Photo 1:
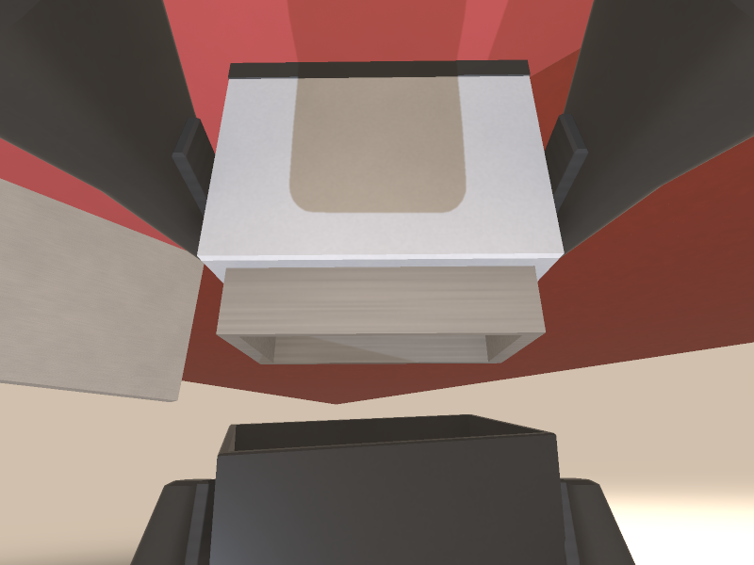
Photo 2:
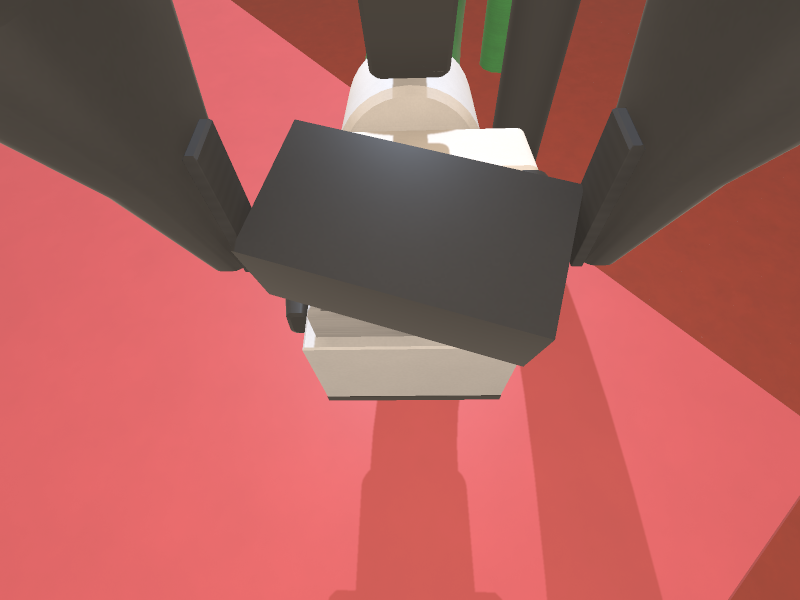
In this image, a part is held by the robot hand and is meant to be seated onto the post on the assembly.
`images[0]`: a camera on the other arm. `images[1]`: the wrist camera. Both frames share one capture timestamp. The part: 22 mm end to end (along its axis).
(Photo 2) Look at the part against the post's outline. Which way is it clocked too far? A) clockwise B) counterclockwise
A
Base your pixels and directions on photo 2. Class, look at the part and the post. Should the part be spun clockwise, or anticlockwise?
anticlockwise
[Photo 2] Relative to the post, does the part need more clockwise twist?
No.
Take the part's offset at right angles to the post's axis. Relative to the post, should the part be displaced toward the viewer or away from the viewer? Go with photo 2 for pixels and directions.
Away from the viewer
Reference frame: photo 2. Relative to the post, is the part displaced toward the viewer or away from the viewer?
Toward the viewer
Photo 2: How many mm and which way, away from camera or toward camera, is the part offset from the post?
8.1 mm toward the camera.
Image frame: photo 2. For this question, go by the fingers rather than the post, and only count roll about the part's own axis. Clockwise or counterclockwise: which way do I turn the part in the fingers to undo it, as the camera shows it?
counterclockwise
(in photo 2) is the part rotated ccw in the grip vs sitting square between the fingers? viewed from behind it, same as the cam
no
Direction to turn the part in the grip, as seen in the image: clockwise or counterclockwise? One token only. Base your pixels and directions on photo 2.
counterclockwise
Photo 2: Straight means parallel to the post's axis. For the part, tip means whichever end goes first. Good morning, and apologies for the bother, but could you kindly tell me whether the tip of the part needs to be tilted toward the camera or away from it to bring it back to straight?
Toward
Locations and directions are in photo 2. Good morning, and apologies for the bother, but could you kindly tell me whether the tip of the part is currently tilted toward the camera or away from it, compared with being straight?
Away
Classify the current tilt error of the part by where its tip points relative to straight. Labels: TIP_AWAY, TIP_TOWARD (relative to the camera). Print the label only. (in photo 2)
TIP_AWAY
